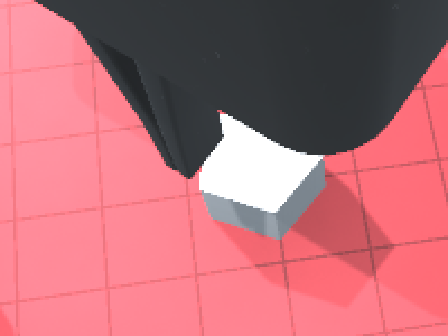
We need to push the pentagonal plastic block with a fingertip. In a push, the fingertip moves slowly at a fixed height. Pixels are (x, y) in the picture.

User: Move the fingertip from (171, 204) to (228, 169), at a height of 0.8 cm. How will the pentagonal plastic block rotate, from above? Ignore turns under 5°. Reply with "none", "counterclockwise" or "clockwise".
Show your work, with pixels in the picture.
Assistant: In the picture, it goes mostly right.
The center of mass is at (260, 170). Projected to the push's height, it's at (261, 177).
The push's line passes above the center of mass.
Pushing right, above the center of mass, turns it clockwise.
Answer: clockwise
